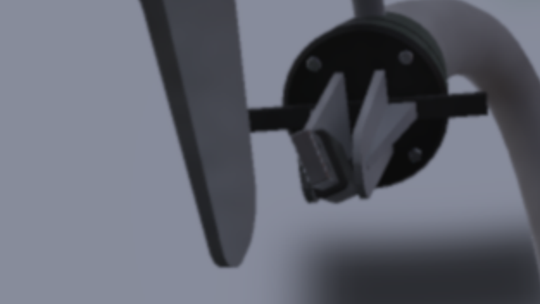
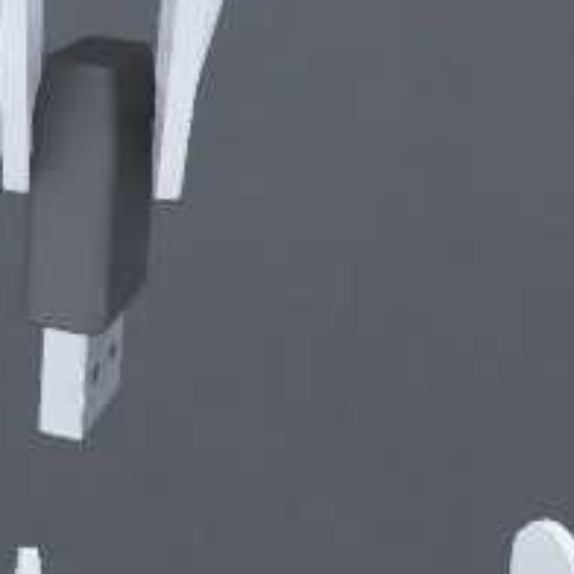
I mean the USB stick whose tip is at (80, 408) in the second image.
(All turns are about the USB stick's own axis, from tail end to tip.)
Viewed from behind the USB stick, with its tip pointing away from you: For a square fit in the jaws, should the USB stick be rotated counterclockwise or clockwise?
counterclockwise

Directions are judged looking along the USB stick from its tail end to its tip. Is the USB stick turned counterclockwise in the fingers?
no

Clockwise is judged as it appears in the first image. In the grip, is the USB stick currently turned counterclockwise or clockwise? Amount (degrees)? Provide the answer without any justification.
19.0 degrees counterclockwise
